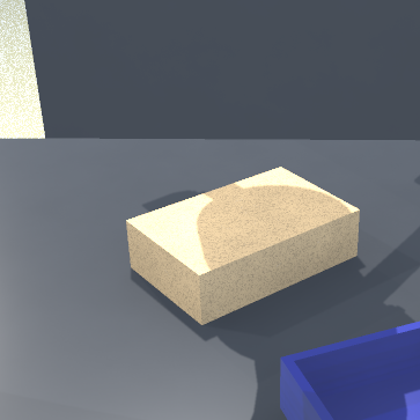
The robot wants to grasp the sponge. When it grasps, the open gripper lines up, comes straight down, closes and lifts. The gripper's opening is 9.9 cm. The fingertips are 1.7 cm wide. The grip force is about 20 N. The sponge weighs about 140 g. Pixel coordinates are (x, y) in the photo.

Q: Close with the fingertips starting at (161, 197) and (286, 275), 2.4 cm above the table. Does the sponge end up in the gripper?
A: Yes.
